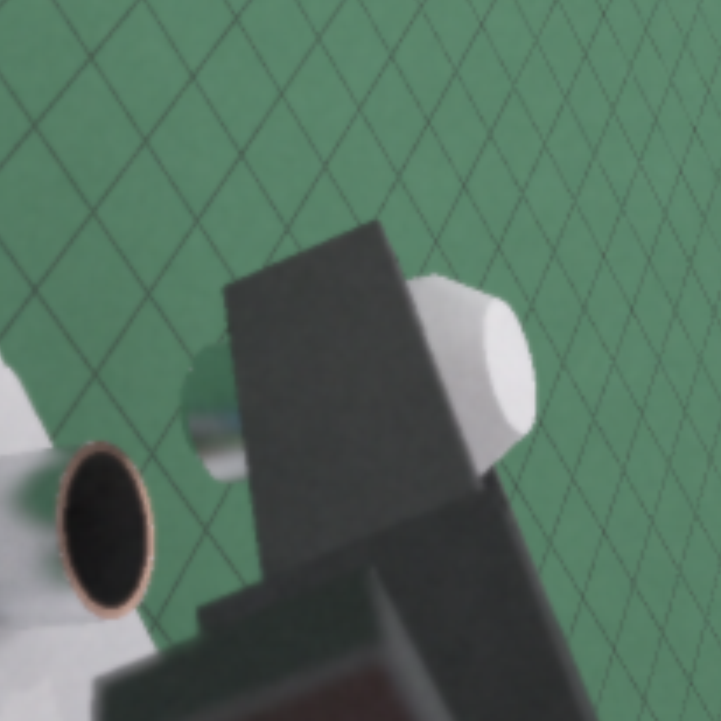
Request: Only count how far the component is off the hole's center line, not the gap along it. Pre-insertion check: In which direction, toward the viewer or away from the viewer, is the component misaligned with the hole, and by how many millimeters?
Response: Away from the viewer, 14.7 mm
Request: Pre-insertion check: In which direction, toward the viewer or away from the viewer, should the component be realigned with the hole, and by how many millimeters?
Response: Toward the viewer, 14.7 mm
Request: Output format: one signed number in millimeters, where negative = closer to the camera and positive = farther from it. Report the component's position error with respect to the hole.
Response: 14.7
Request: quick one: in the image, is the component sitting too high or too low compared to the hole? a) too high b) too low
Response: a
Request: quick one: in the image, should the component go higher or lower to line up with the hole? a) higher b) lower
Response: b
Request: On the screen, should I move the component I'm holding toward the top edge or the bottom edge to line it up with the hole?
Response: bottom
